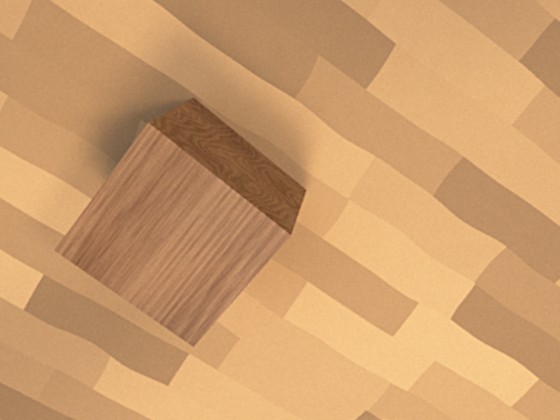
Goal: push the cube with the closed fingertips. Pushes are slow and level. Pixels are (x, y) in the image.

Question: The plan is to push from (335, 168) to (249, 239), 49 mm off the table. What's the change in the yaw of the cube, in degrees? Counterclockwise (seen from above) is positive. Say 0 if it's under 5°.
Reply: -23
